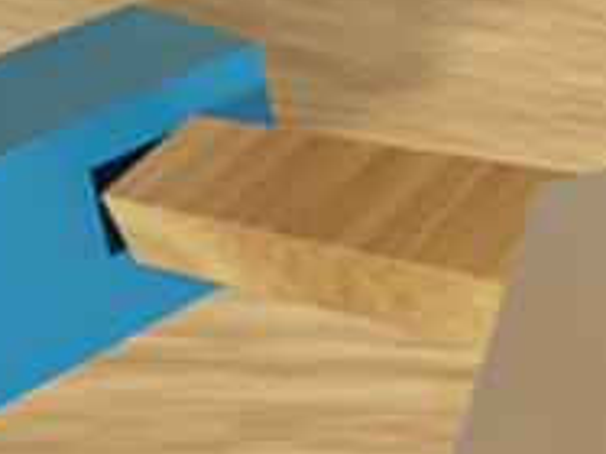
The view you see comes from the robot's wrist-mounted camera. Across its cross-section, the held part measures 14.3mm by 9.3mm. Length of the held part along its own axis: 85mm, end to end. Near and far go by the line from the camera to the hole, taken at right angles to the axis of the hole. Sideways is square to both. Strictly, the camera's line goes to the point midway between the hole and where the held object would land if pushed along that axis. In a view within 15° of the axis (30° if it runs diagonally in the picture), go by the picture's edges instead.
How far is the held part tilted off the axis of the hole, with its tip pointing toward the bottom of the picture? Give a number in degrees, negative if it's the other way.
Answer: 8

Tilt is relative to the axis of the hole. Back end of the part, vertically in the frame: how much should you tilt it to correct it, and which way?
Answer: 8°, down

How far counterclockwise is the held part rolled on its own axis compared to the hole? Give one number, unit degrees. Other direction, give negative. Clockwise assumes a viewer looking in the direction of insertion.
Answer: 13

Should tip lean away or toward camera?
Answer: away

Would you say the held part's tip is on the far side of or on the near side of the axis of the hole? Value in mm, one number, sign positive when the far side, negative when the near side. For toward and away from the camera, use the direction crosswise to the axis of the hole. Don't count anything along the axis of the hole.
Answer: -0.6
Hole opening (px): (161, 184)
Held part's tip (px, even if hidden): (162, 186)
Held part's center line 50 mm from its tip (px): (483, 251)
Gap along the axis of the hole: 1.3 mm
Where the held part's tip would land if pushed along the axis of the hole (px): (157, 183)
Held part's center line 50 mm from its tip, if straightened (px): (437, 318)
